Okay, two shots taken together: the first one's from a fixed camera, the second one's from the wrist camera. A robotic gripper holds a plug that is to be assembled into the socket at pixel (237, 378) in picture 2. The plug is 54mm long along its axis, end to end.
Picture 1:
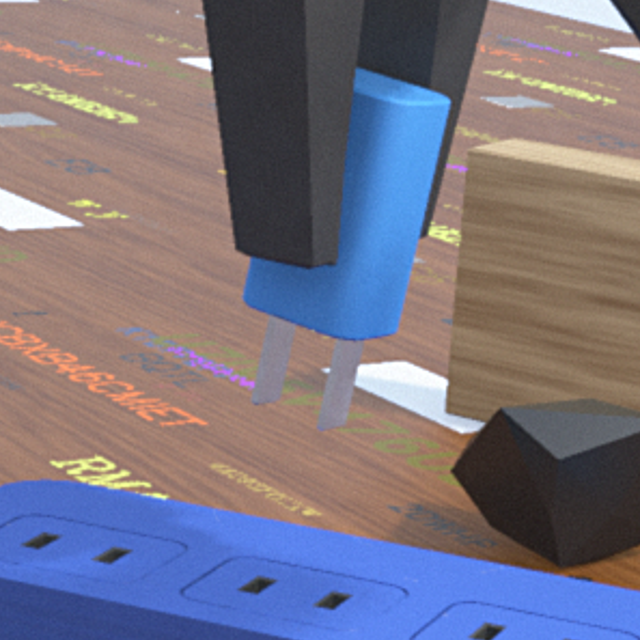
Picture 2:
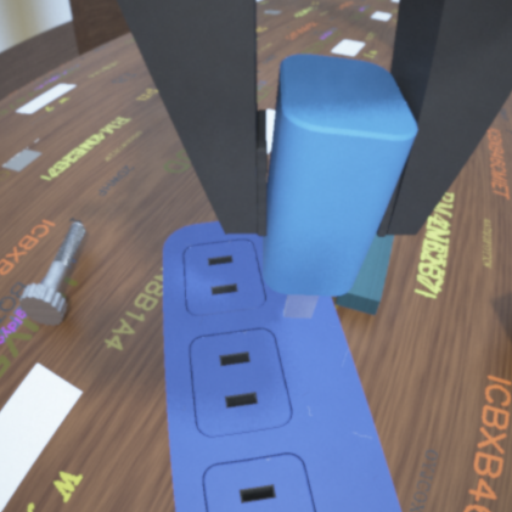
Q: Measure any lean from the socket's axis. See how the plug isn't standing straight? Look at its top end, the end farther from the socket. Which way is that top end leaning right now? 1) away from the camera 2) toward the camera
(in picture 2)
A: 2
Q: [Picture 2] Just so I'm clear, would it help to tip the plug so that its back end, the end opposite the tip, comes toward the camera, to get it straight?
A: No
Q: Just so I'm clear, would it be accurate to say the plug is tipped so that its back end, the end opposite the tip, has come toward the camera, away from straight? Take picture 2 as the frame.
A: Yes
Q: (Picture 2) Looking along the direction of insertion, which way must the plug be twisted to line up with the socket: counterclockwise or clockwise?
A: counterclockwise
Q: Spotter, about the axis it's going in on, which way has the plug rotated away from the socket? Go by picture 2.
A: Clockwise
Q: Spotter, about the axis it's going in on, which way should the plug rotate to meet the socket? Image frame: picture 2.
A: Counterclockwise
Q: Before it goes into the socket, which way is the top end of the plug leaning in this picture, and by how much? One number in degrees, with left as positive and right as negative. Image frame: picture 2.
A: -4°
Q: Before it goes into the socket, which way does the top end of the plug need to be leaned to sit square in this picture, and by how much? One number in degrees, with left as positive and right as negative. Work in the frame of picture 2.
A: 4°
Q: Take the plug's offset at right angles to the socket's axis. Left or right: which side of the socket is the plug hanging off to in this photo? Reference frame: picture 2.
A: right
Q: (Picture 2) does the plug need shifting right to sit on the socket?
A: no
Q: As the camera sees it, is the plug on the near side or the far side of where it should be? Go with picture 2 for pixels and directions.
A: the far side
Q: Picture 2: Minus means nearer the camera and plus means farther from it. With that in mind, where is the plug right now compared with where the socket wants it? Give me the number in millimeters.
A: +11 mm
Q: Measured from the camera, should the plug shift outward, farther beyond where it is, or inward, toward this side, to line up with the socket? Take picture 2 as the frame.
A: Inward
